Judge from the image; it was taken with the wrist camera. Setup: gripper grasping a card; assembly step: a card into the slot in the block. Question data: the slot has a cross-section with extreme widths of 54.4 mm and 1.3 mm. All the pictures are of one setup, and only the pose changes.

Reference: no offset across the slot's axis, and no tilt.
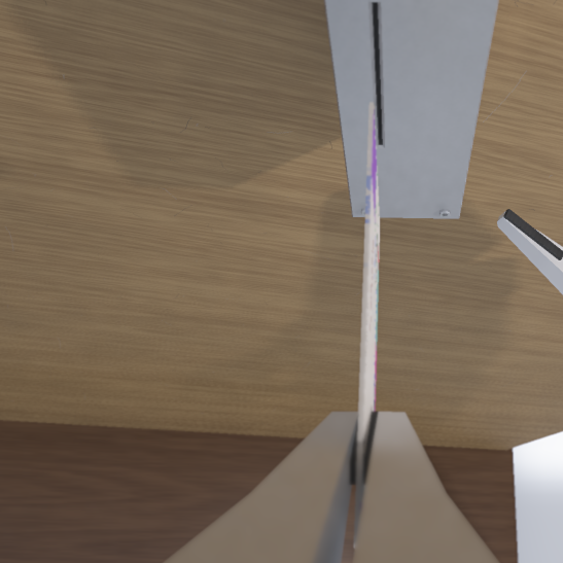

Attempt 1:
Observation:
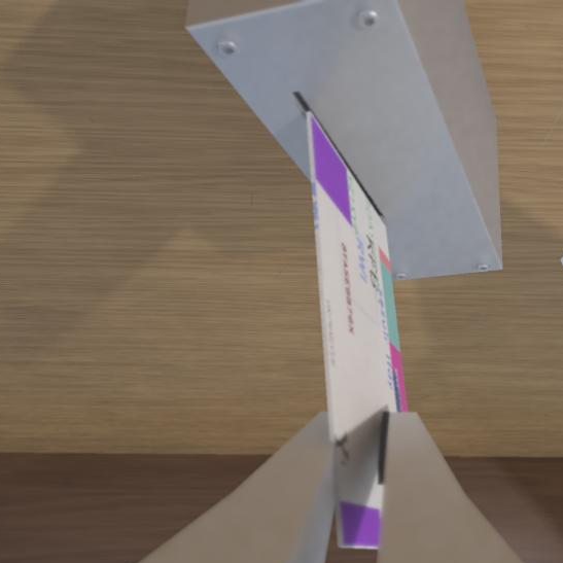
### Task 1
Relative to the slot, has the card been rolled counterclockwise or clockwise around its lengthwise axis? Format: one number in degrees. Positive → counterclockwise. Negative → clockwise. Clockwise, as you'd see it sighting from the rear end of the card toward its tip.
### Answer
-1.2
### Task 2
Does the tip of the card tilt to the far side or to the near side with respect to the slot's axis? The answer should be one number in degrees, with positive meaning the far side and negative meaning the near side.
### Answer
2.4

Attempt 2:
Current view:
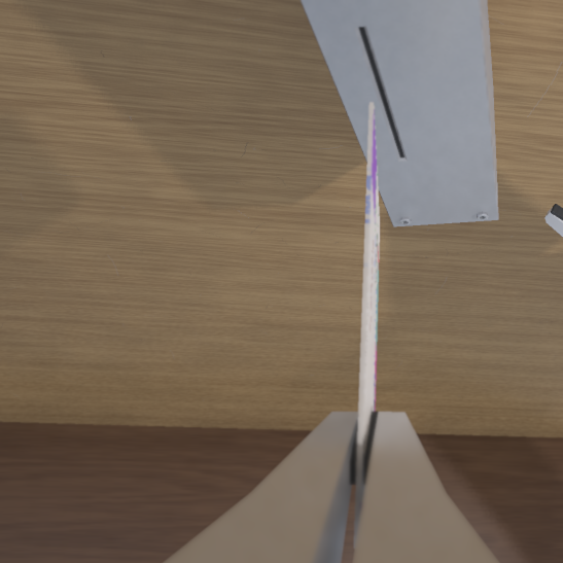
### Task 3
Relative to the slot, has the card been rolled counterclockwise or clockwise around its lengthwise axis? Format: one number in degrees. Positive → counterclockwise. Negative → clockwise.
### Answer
-10.2
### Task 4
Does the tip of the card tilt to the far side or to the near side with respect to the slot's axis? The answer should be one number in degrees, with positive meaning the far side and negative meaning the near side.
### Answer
0.8

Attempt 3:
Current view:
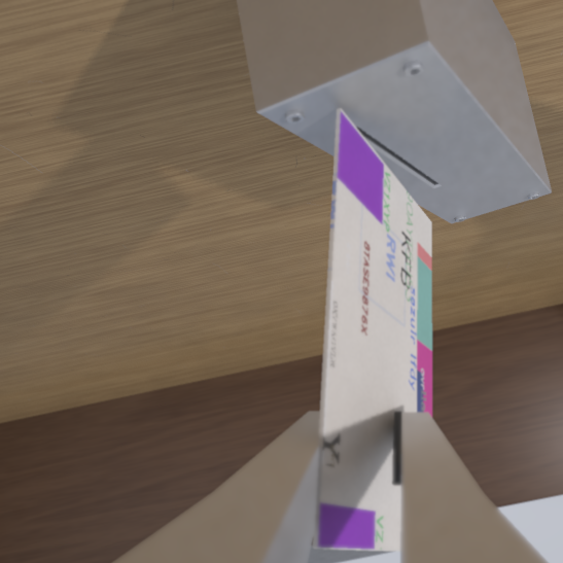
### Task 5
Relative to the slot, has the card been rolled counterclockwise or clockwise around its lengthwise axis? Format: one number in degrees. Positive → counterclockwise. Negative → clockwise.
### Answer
-1.9
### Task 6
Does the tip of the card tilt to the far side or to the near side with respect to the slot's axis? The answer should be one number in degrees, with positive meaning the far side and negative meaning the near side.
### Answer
12.1

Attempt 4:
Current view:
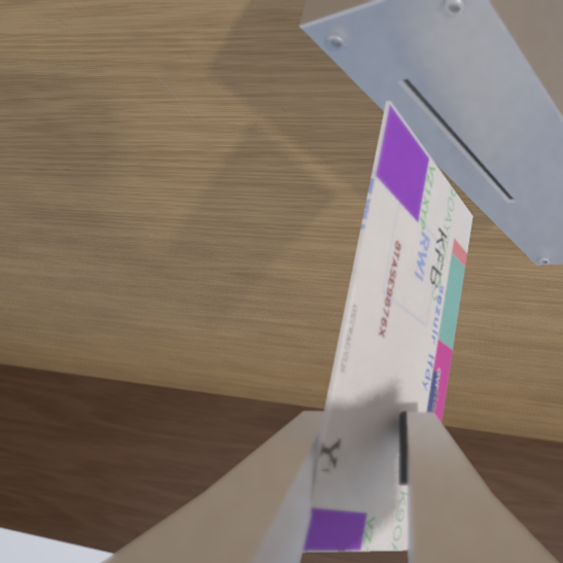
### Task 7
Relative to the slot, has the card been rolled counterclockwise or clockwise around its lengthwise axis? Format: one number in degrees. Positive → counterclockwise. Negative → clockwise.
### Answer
-10.1
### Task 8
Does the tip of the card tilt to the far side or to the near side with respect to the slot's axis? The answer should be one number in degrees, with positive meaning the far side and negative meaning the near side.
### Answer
-1.9

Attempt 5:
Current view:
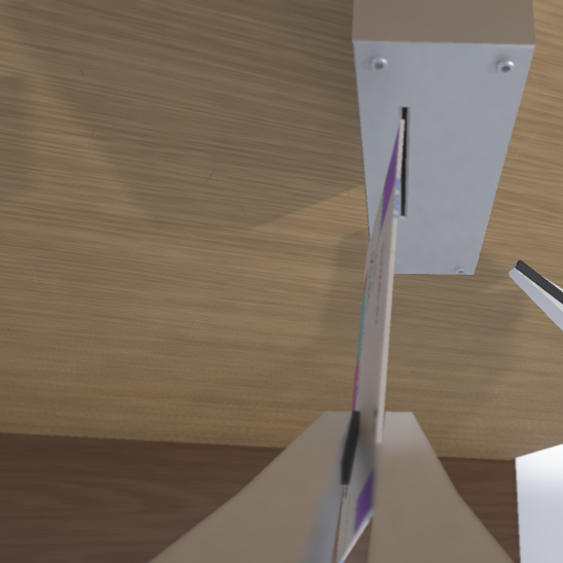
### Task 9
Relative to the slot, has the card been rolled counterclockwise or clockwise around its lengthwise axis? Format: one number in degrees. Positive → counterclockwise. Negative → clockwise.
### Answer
-10.0
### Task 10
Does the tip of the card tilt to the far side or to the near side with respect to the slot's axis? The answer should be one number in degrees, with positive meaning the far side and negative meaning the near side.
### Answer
10.1
